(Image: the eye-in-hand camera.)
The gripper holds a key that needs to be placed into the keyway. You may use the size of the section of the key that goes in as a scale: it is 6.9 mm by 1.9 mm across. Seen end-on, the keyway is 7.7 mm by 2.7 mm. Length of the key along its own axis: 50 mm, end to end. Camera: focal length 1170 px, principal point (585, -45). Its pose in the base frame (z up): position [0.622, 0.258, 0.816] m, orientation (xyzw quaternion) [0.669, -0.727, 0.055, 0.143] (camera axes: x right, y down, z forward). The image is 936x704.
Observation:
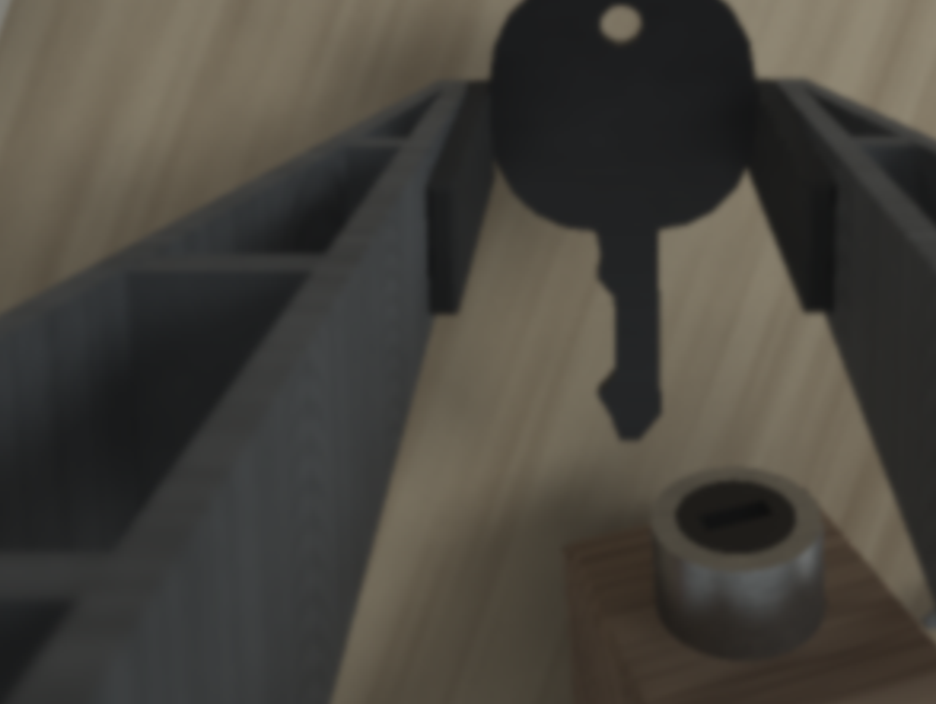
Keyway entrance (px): (735, 515)
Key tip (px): (629, 436)
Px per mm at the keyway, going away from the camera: 5.8
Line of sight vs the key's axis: 60 degrees
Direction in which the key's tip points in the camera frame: [0.02, 0.99, 0.14]
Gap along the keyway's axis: 10 mm
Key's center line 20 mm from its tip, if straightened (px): (617, 255)
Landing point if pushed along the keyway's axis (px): (634, 520)
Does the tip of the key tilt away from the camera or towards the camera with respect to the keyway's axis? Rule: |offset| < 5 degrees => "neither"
neither
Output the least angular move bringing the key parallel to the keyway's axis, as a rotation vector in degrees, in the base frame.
[0, 1, 2]
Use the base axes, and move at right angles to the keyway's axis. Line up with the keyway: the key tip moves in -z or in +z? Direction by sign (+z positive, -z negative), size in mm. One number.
3
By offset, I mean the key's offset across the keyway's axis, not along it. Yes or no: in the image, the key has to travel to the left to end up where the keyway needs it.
No
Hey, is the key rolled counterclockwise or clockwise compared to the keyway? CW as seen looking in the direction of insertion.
Clockwise
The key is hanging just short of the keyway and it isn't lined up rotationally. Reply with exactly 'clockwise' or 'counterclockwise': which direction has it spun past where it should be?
clockwise
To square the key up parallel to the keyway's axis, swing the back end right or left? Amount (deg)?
2 degrees left
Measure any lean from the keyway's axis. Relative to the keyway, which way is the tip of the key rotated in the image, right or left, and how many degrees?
Left, 2 degrees
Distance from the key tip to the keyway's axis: 11 mm
